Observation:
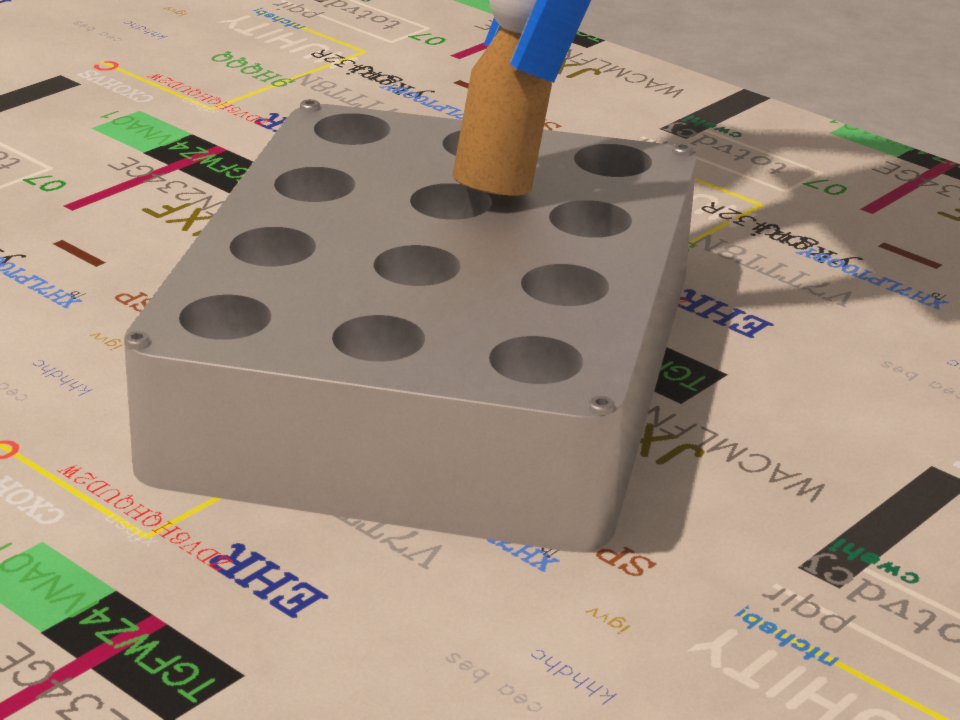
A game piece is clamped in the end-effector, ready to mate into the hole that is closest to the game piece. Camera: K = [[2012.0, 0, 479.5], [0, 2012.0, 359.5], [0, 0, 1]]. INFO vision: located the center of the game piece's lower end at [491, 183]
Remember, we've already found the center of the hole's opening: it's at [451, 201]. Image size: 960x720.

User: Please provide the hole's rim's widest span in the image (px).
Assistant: 82 px
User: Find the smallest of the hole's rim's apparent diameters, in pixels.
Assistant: 36 px
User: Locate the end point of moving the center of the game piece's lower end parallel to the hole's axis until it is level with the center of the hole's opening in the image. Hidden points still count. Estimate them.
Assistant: [491, 196]
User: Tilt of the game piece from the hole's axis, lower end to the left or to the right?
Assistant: left
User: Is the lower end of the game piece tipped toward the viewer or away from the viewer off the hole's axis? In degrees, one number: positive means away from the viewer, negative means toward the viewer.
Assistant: -12
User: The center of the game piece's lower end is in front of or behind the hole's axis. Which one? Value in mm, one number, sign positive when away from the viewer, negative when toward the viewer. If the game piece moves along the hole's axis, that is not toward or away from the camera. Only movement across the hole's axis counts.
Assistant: 4.2
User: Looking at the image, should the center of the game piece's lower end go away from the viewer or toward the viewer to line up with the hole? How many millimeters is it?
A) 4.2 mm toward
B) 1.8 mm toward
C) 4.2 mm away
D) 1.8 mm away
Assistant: A
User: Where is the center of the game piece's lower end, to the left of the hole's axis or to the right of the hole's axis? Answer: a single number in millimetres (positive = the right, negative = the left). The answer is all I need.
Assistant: 12.7
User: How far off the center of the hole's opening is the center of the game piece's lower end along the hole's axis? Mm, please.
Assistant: 4.4 mm
